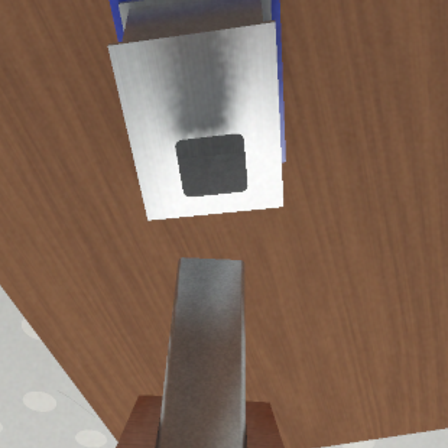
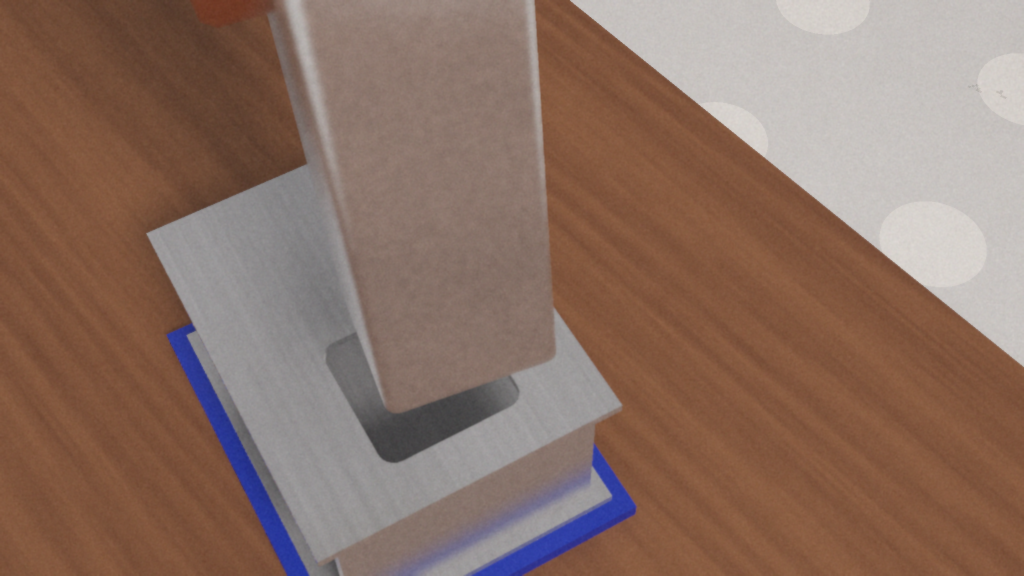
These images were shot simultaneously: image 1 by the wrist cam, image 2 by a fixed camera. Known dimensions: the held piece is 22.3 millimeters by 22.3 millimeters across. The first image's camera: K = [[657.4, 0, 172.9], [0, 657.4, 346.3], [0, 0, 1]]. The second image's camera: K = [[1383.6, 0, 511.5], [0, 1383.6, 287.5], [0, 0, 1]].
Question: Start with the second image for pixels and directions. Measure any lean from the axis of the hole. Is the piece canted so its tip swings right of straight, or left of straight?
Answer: Right

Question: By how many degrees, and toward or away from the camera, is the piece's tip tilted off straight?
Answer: 3 degrees, toward the camera.

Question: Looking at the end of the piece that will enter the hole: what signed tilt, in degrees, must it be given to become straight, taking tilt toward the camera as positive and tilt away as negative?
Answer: -3°

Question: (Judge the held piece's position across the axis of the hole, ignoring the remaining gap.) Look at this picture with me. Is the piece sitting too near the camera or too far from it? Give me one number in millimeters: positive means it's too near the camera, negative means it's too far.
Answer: +18.0 mm

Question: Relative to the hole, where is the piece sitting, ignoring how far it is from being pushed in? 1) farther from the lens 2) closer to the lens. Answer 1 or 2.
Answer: 2

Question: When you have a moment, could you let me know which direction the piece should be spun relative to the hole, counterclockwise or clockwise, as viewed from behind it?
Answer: Counterclockwise

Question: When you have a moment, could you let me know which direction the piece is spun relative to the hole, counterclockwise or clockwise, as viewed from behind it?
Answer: Clockwise

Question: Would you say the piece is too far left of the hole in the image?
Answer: No

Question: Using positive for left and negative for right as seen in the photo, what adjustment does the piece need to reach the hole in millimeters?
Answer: +4.5 mm
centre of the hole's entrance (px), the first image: (212, 166)
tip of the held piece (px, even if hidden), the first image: (210, 282)
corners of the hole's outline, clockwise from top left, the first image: (173, 140), (243, 132), (248, 191), (184, 198)
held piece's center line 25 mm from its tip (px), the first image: (207, 332)
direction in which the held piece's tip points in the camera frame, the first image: [0.07, -0.70, 0.71]
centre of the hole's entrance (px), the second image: (420, 373)
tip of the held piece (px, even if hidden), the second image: (447, 323)
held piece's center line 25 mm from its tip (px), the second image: (425, 196)
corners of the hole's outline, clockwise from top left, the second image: (317, 349), (452, 286), (526, 398), (386, 469)
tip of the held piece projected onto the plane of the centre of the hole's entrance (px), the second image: (460, 471)
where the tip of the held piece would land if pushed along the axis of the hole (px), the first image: (211, 208)
